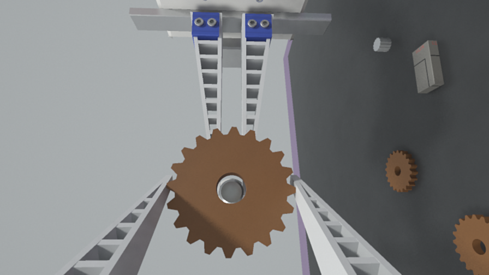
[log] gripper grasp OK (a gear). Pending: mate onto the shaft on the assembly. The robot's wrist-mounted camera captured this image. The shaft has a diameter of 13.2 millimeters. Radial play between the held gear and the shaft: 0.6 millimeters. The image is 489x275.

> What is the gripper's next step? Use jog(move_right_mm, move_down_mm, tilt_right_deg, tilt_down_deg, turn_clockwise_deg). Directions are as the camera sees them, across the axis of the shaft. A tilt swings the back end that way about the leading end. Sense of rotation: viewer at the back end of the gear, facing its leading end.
jog(-0.1, 0.5, 1, 2, 0)

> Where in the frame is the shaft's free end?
[231, 191]

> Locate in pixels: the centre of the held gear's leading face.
[231, 189]

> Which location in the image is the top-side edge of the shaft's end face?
[231, 181]

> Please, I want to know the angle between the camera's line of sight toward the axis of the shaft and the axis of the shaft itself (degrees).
3.5

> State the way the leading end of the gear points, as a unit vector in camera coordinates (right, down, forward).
[-0.03, 0.30, 0.95]

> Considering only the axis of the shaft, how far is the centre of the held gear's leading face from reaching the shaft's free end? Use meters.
Can't tell exactly from nearly end-on: roughly 0.0010 to 0.0170 m. A side view would help.

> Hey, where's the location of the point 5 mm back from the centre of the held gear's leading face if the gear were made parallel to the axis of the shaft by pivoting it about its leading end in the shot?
[231, 189]

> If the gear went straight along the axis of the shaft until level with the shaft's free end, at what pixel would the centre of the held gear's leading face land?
[231, 190]
